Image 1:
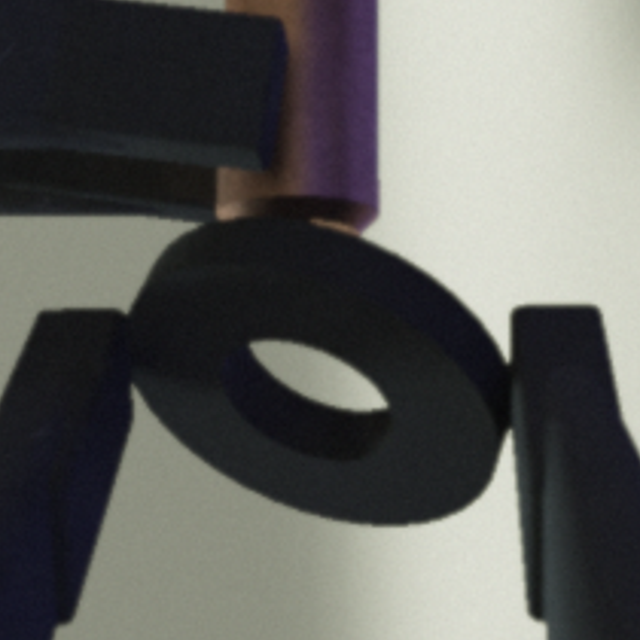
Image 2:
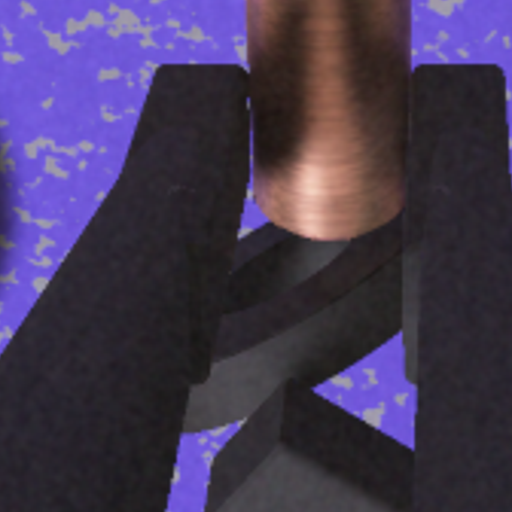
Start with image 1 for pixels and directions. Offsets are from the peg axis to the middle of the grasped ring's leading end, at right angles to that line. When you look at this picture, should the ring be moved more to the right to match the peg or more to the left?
left

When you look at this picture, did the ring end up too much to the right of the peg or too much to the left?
right

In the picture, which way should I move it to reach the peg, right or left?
left

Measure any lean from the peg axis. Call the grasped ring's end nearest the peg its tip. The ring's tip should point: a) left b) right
a

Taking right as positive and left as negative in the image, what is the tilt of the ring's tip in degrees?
19°

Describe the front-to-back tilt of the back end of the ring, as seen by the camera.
Leaning toward the camera

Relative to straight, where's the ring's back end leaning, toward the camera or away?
It's leaning toward the camera.

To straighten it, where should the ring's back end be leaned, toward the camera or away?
It should be leaned away from the camera.

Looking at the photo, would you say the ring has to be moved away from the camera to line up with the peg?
No

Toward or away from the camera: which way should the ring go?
Toward the camera
